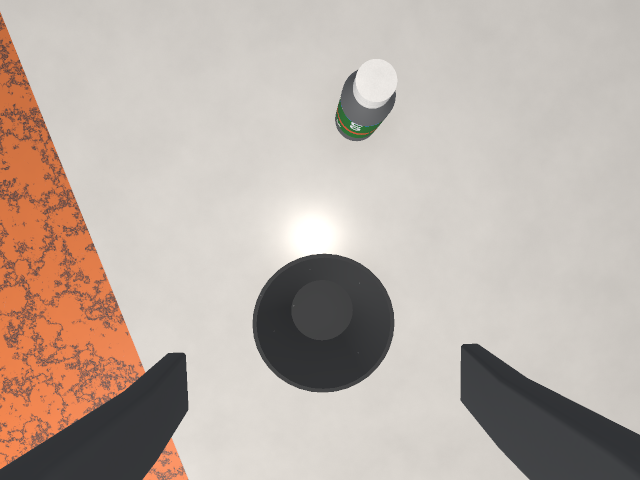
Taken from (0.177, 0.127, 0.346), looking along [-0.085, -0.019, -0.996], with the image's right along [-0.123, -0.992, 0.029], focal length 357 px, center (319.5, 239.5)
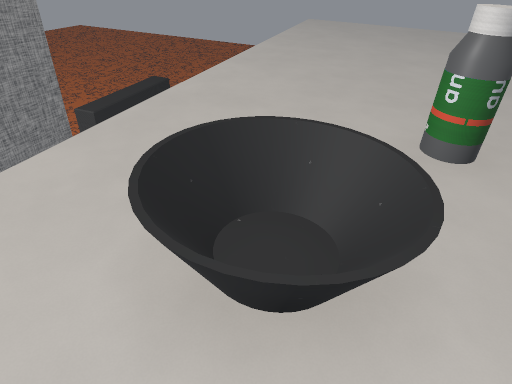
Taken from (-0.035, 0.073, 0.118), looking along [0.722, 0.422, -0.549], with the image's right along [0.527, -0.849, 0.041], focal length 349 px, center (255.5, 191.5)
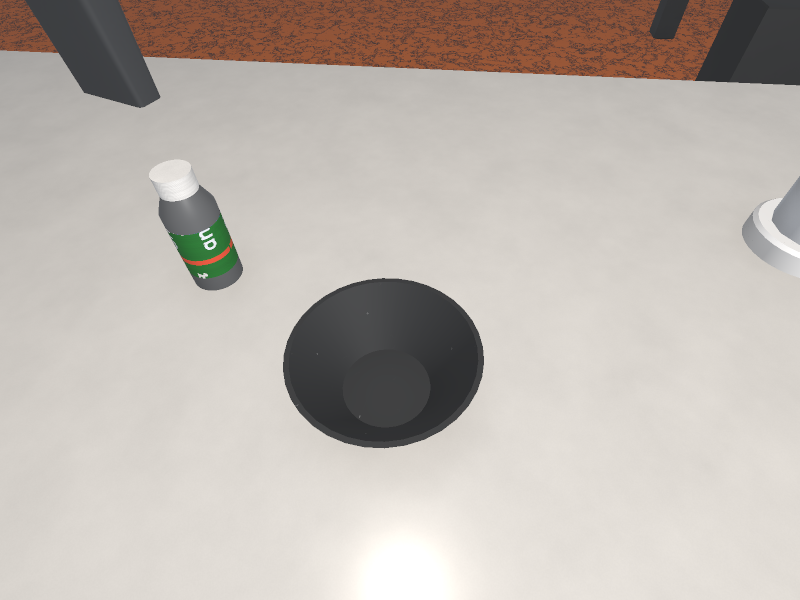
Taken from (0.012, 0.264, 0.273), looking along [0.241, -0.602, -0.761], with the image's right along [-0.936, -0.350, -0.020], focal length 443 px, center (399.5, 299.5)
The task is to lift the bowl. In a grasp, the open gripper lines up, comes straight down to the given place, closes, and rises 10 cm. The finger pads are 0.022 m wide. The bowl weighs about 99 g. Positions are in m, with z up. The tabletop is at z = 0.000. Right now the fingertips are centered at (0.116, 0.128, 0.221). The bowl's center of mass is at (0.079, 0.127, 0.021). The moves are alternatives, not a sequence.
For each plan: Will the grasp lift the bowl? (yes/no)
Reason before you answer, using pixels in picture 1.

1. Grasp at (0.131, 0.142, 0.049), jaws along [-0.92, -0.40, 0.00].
Open fingertips: (267, 216) and (328, 317)
Their height above the table: 0.049 m
Way in: clear.
Between the pads: nothing. They close 0.002 m short of it.
Answer: no

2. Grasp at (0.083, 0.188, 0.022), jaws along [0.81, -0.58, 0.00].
Open fingertips: (231, 366) and (281, 273)
Their height above the table: 0.022 m
Way in: a finger hits the bowl at (277, 277).
Answer: no
